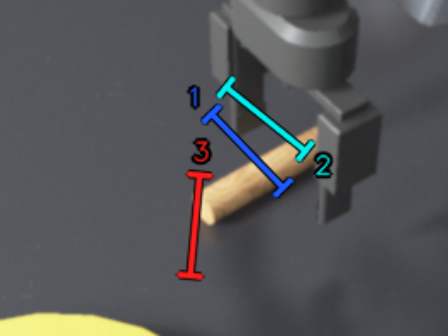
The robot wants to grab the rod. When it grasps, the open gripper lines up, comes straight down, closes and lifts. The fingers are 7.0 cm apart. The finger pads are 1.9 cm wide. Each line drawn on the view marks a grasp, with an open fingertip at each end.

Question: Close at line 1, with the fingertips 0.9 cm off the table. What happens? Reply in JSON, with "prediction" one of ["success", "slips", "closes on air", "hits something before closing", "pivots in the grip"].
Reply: {"prediction": "success"}
